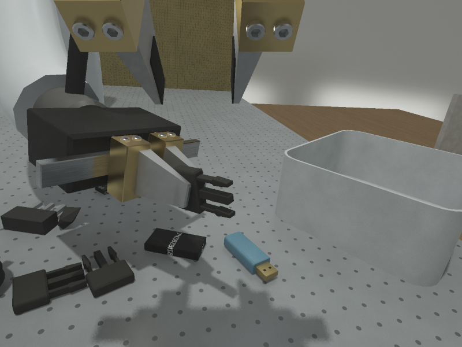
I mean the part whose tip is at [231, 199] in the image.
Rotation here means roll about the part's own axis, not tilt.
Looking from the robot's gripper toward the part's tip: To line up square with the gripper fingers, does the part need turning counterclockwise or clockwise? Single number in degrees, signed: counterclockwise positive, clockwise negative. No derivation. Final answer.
9.2
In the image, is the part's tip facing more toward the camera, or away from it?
toward
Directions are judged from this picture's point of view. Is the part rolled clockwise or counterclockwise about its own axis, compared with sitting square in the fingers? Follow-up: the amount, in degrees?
9.2° counterclockwise
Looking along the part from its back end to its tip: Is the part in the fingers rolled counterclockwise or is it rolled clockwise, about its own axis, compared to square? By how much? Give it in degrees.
9.2° clockwise
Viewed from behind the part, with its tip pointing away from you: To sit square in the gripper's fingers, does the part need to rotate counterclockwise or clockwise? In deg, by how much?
9.2° counterclockwise
